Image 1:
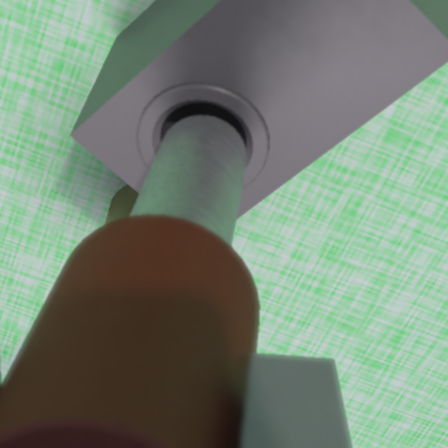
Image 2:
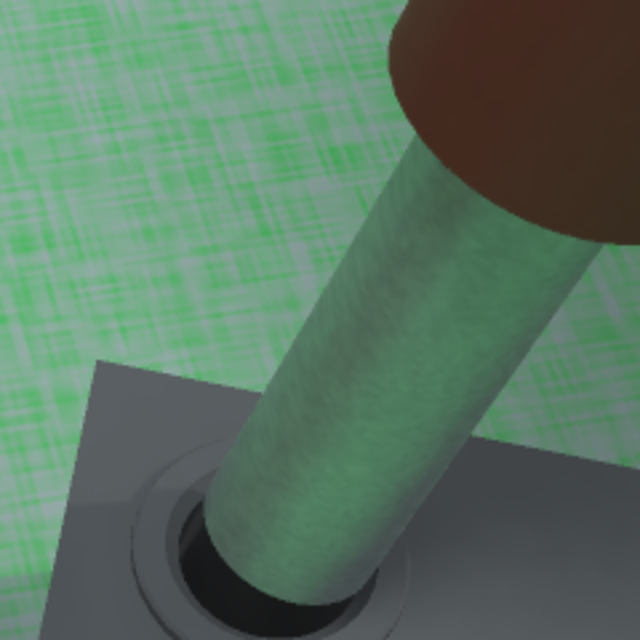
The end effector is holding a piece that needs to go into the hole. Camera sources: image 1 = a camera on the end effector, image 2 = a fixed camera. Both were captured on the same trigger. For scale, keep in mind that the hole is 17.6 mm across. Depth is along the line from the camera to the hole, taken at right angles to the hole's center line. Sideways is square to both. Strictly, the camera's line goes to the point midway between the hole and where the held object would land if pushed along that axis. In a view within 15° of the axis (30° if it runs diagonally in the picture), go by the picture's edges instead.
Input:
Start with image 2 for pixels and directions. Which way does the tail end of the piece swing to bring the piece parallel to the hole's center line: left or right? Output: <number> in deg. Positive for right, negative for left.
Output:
-9
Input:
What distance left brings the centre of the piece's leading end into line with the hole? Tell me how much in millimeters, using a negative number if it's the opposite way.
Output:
0.9
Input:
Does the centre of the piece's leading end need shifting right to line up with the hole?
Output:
No
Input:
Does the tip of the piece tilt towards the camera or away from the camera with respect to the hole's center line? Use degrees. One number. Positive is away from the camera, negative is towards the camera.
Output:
-9
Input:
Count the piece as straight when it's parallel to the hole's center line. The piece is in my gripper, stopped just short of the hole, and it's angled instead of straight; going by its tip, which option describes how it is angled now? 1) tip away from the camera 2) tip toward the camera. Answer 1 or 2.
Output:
2
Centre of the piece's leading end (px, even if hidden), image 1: (203, 155)
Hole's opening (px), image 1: (202, 143)
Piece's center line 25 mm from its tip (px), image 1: (187, 208)
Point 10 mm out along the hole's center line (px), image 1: (194, 172)
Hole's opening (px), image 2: (271, 550)
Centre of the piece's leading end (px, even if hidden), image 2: (287, 532)
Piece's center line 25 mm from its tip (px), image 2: (391, 370)
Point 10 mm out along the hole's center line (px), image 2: (289, 497)
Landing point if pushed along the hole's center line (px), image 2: (279, 556)
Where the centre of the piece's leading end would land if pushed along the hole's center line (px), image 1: (206, 142)
